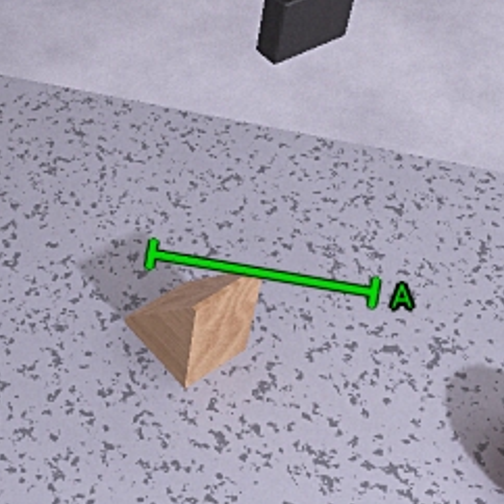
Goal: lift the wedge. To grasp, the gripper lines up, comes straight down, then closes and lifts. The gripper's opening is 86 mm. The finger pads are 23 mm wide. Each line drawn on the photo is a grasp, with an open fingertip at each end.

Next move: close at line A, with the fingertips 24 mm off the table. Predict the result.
It slips out as the fingers close.
